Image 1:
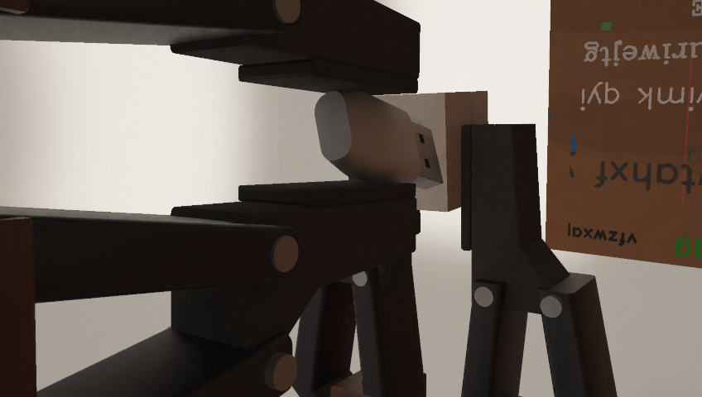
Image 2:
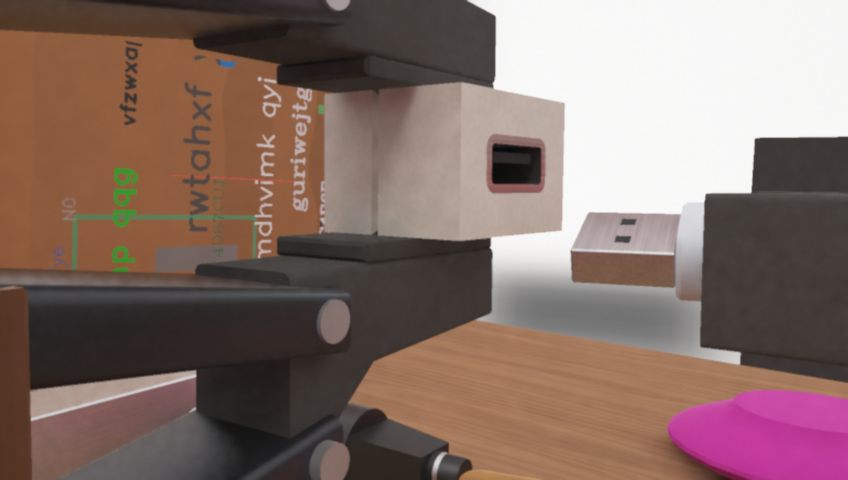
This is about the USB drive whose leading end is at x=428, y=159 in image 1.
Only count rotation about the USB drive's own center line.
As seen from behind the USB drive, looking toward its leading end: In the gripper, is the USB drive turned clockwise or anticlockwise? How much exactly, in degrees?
21° anticlockwise

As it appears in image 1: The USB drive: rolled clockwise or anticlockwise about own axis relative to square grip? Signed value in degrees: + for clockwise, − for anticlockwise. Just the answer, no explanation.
-21

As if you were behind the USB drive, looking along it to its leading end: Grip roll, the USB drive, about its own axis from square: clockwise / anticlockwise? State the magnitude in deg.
21° anticlockwise

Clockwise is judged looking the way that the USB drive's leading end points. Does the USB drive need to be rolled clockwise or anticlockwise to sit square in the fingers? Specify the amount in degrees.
21° clockwise
